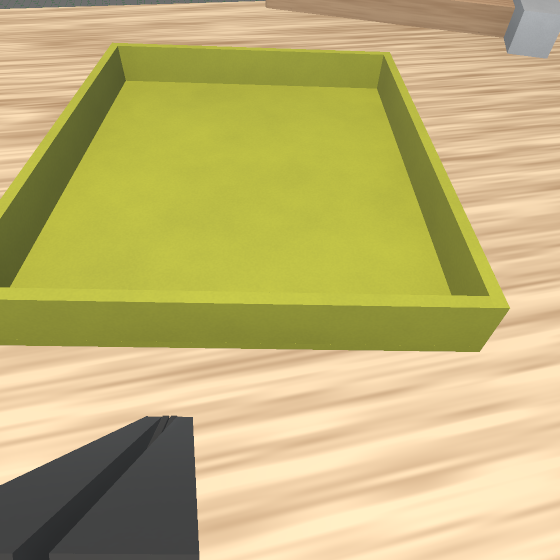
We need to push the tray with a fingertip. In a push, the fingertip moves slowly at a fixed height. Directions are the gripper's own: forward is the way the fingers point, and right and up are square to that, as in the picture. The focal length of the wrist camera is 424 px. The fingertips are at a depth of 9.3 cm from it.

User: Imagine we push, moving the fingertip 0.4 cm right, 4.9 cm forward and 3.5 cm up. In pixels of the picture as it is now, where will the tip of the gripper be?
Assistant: (217, 238)

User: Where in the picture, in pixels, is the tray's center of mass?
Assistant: (244, 164)

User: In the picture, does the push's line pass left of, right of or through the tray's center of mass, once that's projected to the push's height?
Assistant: Through it

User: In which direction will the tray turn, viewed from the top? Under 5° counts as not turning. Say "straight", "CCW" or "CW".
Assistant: straight

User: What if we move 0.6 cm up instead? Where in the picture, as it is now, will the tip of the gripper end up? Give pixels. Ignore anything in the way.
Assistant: (169, 397)

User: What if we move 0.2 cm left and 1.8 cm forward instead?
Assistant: (178, 386)

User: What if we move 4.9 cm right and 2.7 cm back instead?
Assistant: (440, 520)

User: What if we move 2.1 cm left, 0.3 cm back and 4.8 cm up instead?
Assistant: (48, 200)
